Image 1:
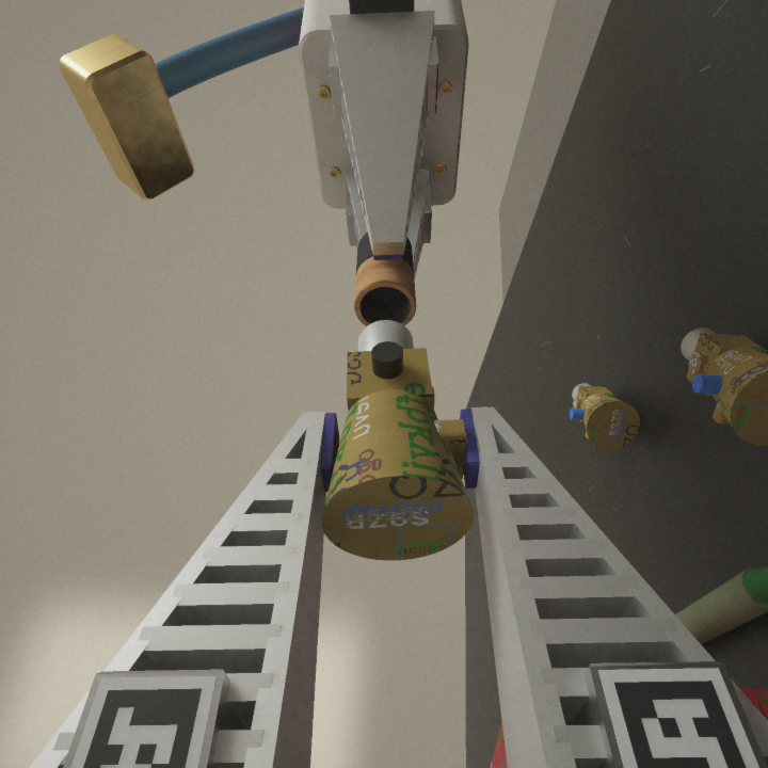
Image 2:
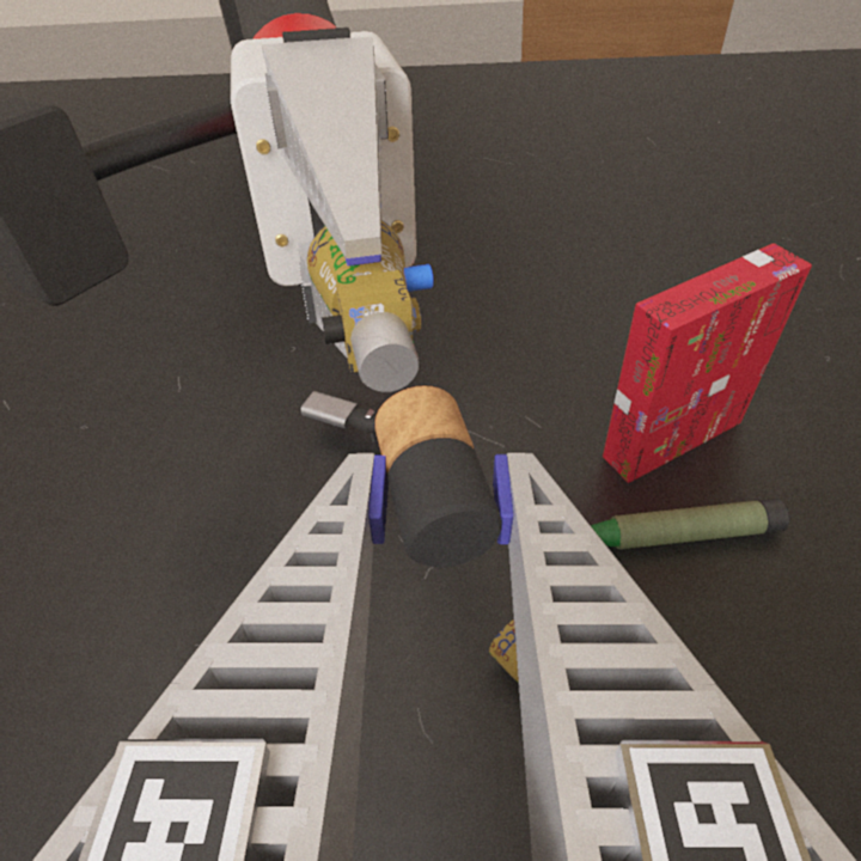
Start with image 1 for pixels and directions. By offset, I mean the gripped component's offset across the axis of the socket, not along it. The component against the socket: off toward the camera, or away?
toward the camera

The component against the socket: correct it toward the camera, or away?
away

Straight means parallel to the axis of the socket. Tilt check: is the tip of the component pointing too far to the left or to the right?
left

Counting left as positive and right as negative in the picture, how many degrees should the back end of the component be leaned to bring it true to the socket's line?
2°

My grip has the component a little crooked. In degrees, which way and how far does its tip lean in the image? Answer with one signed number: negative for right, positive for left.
2°
